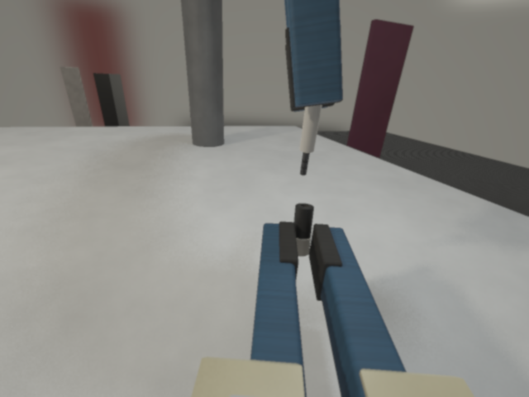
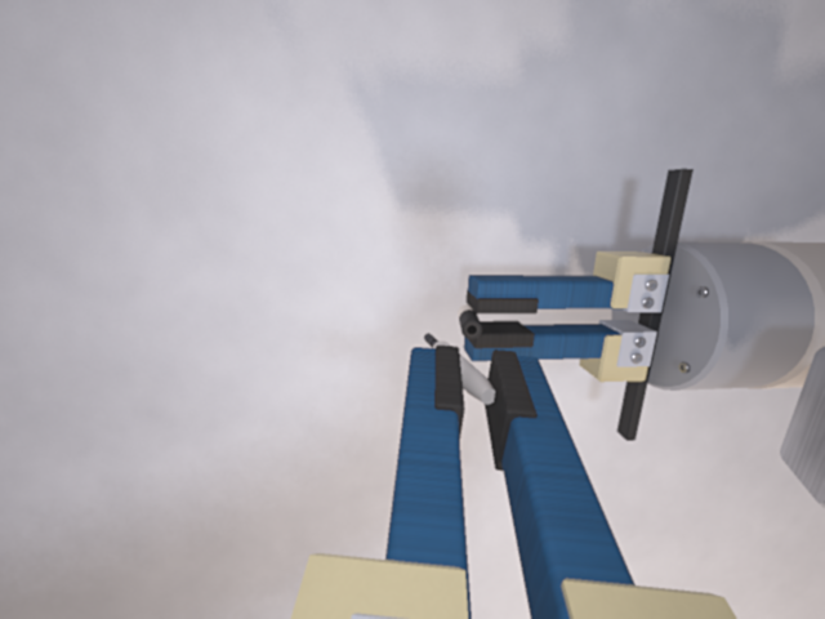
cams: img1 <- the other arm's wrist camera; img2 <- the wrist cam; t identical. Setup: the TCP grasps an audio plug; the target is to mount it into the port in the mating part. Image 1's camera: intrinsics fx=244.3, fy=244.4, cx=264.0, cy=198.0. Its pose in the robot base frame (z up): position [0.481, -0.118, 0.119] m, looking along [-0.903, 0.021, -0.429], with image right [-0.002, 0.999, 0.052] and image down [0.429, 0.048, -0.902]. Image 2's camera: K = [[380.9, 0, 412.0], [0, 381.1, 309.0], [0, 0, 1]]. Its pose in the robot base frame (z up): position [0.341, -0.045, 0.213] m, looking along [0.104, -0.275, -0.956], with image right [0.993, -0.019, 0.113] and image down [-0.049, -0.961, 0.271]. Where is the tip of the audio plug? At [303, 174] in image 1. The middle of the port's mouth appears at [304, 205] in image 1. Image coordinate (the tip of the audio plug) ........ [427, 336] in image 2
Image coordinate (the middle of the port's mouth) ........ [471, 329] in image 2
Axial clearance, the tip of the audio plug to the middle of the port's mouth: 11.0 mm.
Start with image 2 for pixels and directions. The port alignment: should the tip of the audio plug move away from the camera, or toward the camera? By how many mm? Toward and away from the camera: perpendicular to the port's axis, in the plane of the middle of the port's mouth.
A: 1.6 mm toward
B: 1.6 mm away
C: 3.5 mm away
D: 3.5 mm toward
C

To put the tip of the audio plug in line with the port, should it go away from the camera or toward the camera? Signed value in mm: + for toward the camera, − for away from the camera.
-3.5

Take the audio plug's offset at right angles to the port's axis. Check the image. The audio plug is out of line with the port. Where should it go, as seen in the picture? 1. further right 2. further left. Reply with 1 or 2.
1

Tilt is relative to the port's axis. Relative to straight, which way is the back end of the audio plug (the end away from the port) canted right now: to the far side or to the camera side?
Far side

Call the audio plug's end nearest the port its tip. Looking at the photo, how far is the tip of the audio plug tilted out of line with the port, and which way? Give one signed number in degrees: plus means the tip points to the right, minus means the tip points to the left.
-20°

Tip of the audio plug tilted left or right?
Left
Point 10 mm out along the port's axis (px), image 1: [306, 184]
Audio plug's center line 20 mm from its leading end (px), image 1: [308, 137]
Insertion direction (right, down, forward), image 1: [-0.05, 0.96, 0.28]
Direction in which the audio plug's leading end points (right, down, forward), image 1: [-0.04, 0.80, 0.60]
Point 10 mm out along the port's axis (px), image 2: [474, 338]
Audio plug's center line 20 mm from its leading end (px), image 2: [447, 356]
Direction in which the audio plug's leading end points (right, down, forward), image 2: [-0.31, -0.27, 0.91]
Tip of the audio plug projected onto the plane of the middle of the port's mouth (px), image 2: [427, 327]
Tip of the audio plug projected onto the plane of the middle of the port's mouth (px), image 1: [301, 195]

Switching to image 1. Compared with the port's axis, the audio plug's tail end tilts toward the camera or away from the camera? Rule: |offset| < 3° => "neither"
Toward

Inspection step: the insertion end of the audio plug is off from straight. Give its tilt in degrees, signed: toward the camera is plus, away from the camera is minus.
-20°
